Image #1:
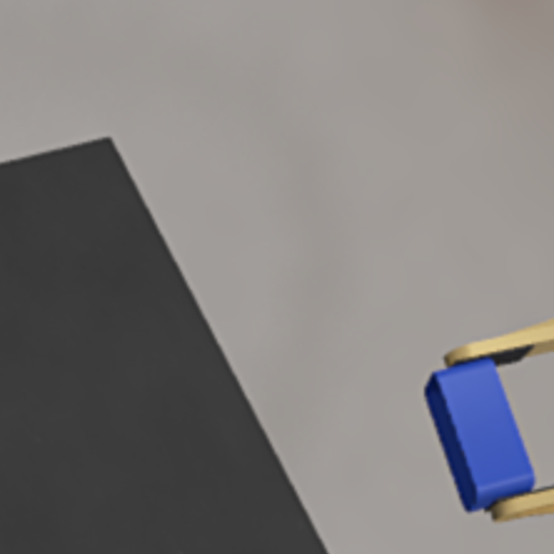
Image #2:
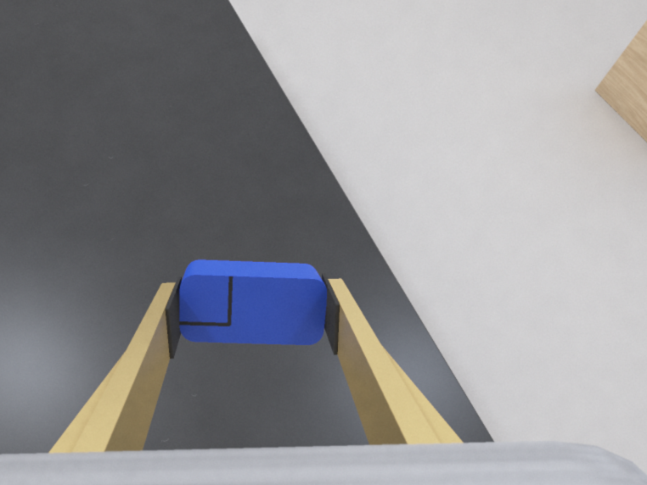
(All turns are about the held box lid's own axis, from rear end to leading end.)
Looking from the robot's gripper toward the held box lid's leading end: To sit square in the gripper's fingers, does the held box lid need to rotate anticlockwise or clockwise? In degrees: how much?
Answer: anticlockwise, 4°
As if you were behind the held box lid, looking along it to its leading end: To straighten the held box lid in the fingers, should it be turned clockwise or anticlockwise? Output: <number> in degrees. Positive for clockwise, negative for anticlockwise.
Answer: -4
